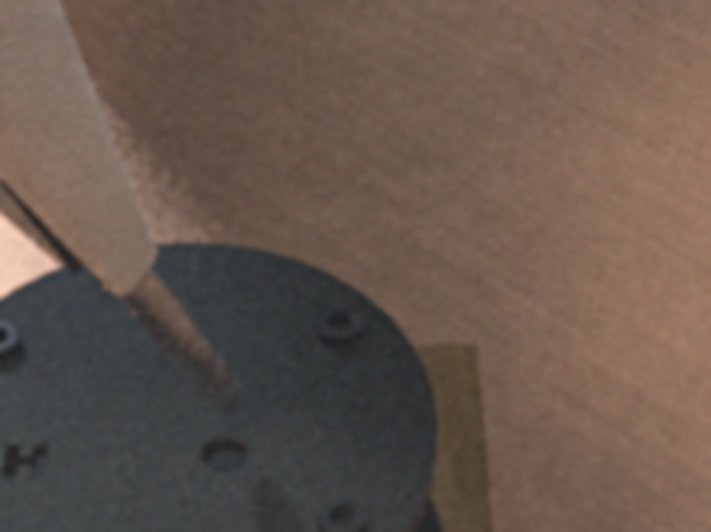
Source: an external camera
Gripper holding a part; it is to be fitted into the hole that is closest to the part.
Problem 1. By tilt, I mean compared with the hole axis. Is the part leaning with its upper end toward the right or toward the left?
Its upper end is leaning toward the left.
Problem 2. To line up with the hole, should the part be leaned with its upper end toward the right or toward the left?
Its upper end should be leaned toward the right.
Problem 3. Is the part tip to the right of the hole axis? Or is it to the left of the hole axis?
right
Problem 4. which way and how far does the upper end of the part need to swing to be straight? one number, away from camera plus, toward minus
+6°
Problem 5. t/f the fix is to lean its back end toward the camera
false
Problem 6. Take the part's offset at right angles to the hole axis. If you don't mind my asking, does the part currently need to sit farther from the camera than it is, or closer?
closer
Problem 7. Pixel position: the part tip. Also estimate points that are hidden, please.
(230, 405)
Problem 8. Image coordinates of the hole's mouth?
(225, 453)
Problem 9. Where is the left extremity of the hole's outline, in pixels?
(202, 456)
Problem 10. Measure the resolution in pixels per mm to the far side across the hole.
5.4
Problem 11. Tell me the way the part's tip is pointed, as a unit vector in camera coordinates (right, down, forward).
[0.43, 0.66, 0.62]
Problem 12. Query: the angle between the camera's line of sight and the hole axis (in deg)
43°
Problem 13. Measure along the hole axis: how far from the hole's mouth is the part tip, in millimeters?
5.5 mm
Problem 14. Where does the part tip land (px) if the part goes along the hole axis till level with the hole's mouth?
(234, 432)
